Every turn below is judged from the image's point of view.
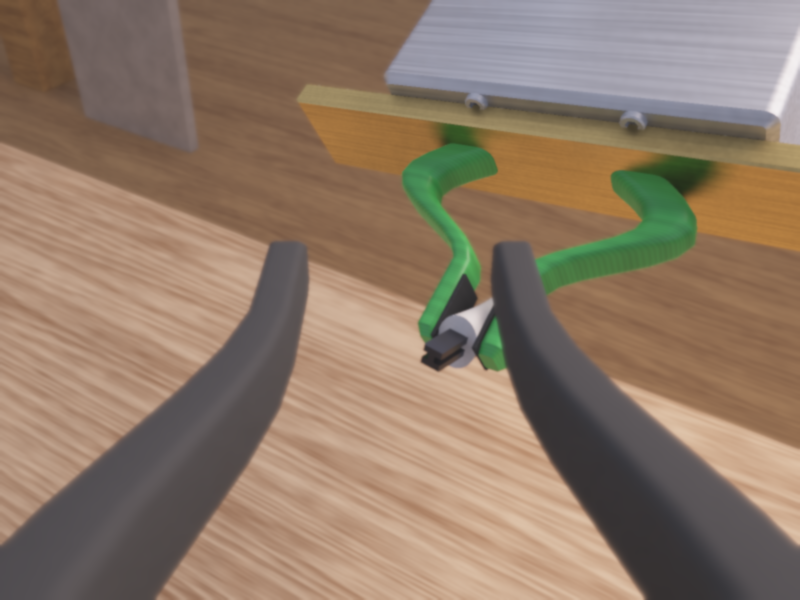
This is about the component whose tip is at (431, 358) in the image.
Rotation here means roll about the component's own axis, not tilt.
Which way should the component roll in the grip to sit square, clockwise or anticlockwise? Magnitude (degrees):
Anticlockwise, 10 degrees
